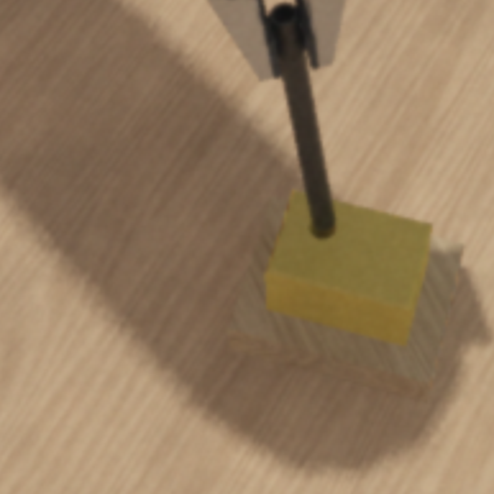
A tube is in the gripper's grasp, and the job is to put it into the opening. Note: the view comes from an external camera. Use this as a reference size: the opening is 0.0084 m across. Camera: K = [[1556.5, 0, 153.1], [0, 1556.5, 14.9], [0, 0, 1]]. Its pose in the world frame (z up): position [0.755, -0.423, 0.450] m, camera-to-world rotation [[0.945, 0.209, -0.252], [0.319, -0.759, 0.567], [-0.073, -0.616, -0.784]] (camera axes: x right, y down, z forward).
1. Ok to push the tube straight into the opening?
No. Swing the tube's tail end 6.1 degrees right, pivoting on its tip. Move the tube 2.6 mm farther from the camera. Then slide it straight in.

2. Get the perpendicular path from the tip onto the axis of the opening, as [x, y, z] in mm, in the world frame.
[-0.9, 2.5, 0.0]

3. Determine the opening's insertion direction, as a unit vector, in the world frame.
[0.00, 0.00, -1.00]

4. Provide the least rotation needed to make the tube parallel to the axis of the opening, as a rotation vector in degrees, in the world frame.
[-3, 6, 0]
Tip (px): x=323, y=219
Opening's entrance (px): x=322, y=227
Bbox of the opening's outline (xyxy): [308, 215, 336, 239]
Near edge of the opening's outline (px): x=322, y=239
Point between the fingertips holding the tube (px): x=290, y=51
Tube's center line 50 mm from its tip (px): x=306, y=129
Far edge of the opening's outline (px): x=322, y=215
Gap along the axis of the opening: 8.8 mm
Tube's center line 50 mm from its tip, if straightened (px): x=325, y=125
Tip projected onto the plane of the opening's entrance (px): x=323, y=234
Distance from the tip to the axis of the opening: 2.6 mm
